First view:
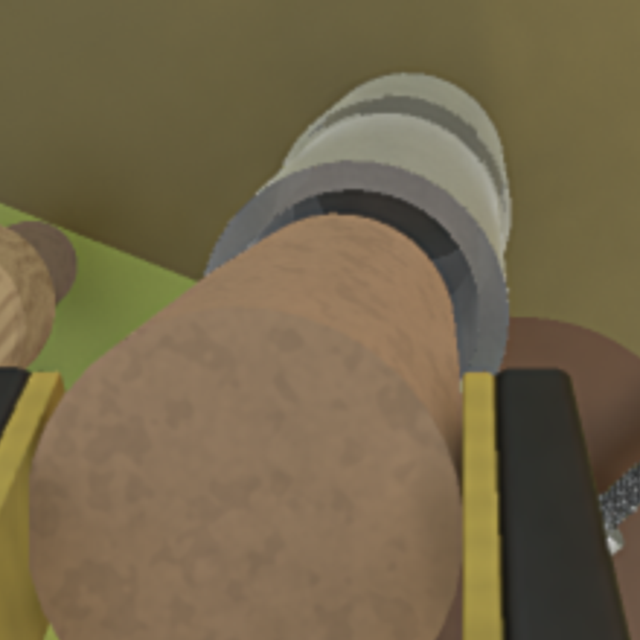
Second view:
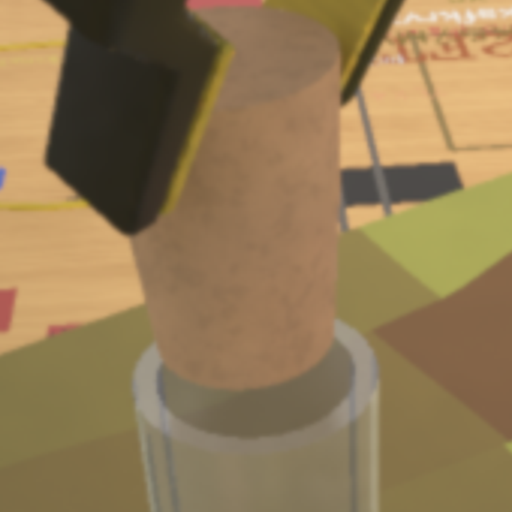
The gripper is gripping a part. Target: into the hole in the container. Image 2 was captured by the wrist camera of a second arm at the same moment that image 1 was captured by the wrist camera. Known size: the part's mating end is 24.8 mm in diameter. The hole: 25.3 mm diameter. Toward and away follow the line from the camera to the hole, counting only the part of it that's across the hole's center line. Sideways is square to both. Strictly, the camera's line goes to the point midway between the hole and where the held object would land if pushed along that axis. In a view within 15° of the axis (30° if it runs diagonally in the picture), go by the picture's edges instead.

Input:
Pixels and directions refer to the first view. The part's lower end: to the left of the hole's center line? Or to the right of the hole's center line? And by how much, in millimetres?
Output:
1 mm left
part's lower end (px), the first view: [338, 330]
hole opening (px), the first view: [354, 314]
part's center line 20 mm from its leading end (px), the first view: [297, 414]
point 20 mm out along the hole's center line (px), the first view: [325, 390]
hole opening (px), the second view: [255, 373]
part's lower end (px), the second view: [245, 333]
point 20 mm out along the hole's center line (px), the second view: [245, 238]
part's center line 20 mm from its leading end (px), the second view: [230, 192]
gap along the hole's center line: 6 mm
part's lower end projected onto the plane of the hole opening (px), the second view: [248, 374]
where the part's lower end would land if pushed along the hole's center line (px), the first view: [346, 309]
